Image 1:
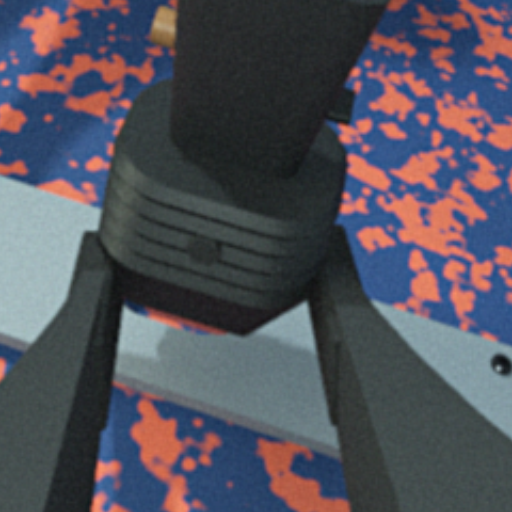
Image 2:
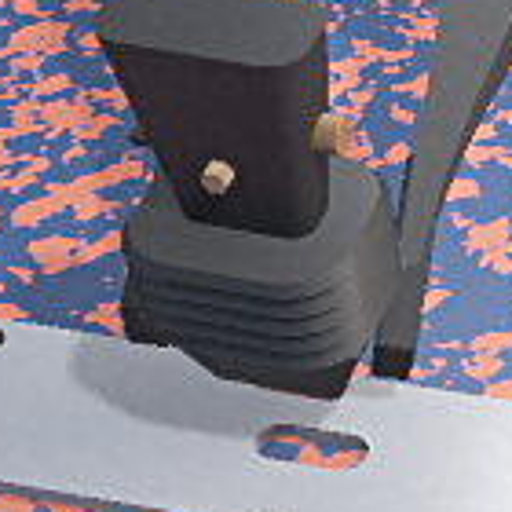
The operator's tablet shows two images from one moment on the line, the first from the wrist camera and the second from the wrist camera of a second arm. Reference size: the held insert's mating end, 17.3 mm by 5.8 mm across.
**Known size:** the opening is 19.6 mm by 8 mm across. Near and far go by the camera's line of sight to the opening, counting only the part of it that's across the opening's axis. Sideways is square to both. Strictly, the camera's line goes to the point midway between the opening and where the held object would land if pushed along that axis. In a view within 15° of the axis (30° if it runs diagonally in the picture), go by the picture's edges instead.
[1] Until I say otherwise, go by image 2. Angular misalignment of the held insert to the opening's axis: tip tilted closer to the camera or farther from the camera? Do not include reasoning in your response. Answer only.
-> farther

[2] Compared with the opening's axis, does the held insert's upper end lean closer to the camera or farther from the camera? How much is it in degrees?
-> closer, 5°

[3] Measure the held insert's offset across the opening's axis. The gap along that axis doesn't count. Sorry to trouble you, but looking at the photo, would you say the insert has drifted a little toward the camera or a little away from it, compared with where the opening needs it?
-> away

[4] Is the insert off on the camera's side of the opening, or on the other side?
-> the other side

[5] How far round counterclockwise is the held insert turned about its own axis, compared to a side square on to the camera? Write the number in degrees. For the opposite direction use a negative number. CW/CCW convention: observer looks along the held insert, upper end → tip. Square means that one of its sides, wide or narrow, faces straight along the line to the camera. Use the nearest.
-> -33

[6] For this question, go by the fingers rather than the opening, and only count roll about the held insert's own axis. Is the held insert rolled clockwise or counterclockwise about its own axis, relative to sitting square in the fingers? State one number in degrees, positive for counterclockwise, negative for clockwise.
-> -13

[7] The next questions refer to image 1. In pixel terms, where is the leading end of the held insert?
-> (188, 313)

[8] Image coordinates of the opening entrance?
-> (170, 307)

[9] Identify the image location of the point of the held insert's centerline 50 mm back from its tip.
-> (249, 97)

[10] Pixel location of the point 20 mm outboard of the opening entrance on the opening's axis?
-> (192, 240)

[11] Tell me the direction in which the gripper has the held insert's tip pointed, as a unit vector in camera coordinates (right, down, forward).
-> [-0.18, 0.78, 0.60]

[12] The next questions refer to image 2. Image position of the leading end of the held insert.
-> (300, 382)

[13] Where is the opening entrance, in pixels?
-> (311, 446)

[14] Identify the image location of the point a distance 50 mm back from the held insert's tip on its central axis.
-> (245, 160)

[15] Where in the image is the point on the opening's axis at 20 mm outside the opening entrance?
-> (291, 362)

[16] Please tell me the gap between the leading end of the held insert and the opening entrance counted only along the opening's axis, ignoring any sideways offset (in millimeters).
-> 8.2 mm

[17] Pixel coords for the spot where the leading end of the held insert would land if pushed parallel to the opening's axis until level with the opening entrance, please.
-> (307, 416)

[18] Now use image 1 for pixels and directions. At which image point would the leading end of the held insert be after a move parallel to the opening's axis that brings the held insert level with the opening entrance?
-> (179, 339)
